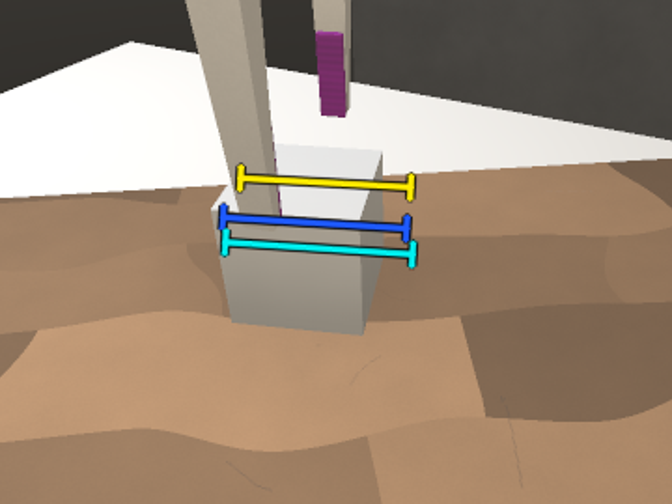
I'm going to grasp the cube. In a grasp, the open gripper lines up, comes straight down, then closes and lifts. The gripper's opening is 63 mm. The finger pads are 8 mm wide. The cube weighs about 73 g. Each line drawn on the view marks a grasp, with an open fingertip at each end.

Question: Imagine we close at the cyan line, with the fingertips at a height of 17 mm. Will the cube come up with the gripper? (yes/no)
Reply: yes
